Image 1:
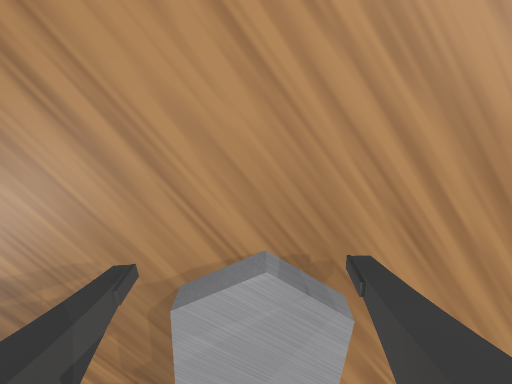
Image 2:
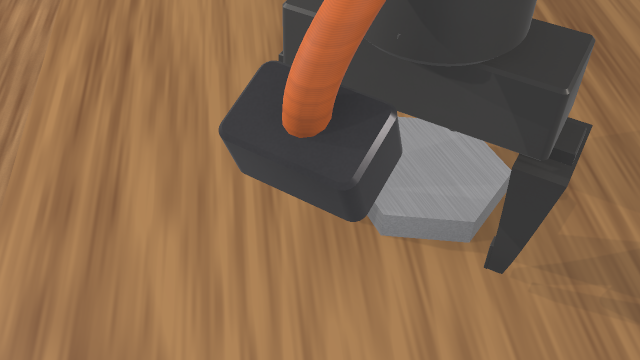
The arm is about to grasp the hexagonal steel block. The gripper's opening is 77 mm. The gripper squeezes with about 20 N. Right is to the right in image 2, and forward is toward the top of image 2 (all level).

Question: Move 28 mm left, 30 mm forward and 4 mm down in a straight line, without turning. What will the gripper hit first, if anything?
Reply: The hexagonal steel block
